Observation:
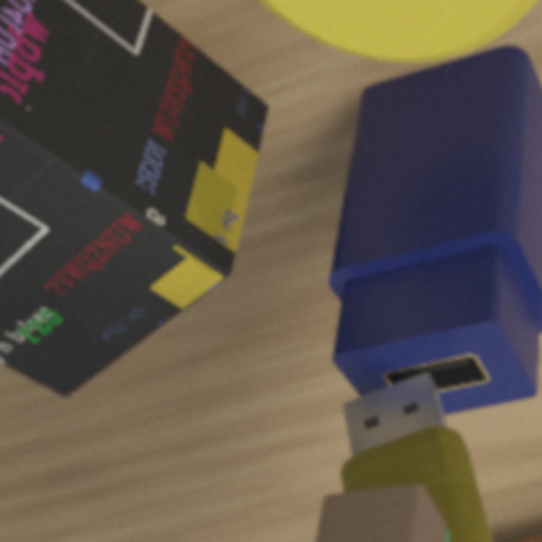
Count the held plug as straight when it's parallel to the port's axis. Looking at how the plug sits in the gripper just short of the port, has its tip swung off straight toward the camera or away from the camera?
Its tip has swung 12° away from the camera.
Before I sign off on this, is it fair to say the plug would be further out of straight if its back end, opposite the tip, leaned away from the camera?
No
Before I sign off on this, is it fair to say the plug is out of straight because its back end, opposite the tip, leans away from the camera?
No
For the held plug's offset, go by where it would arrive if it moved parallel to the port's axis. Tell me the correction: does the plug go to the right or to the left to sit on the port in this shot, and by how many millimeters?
To the right, 5 millimeters
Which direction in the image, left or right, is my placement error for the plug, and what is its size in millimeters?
Left, 5 mm
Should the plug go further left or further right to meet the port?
right
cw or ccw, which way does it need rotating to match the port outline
ccw
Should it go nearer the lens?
Yes
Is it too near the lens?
No
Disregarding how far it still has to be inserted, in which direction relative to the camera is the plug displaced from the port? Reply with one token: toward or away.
away
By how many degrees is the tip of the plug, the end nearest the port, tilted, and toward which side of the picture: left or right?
13° to the left
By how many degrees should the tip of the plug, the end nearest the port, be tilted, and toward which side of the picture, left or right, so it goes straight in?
13° to the right
